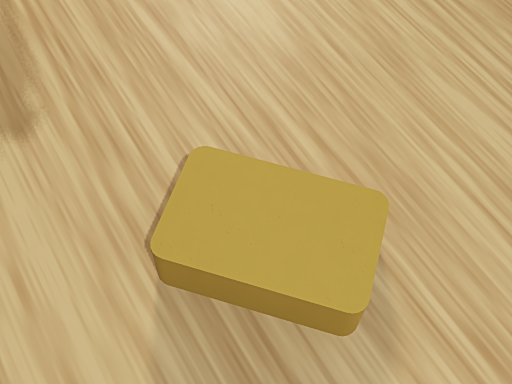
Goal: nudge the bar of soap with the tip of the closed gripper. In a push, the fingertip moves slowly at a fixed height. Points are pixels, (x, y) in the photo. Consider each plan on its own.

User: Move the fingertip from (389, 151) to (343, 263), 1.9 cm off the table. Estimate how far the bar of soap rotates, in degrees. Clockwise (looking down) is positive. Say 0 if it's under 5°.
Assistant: 31

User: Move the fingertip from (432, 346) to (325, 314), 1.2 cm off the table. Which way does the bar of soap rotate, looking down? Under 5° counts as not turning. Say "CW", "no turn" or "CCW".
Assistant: CW

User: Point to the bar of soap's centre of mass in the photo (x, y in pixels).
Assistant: (271, 237)

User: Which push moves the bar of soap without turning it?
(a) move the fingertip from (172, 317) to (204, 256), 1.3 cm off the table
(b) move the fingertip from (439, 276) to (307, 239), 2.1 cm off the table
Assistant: (b)

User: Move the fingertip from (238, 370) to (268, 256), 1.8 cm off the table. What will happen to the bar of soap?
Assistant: It slides along with almost no turn.

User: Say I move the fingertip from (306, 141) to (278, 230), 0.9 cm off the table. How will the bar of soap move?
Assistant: It slides along with almost no turn.
